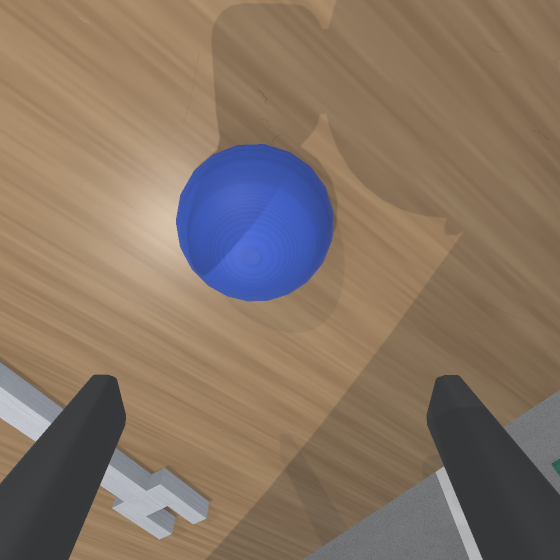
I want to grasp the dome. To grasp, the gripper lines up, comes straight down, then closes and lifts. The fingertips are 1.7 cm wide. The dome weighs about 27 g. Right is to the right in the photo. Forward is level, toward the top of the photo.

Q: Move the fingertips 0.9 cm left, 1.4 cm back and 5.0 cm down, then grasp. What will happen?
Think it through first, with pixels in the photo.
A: Open fingertips: (151, 324) and (351, 324)
Their height above the table: 1.6 cm
Way in: clear.
Between the pads: nothing. They close 0.1 cm to the side of it.
Answer: The fingers miss it, and close on air.

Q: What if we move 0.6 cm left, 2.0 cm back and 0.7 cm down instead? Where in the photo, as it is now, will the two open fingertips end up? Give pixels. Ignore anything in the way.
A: (124, 430) and (389, 430)

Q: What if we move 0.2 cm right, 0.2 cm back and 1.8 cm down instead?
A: (154, 354) and (415, 354)

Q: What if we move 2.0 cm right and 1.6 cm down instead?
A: (213, 354) and (481, 354)

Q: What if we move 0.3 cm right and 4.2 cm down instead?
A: (174, 304) and (396, 305)

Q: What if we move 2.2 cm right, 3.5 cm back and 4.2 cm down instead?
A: (237, 382) and (433, 382)
